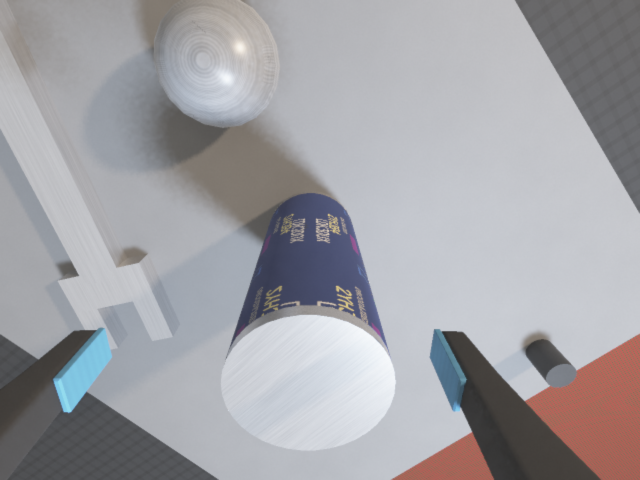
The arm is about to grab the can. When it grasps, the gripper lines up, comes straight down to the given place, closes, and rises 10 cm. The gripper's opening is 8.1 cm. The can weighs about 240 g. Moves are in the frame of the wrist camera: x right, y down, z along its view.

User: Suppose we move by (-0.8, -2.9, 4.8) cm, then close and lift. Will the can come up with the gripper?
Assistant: No
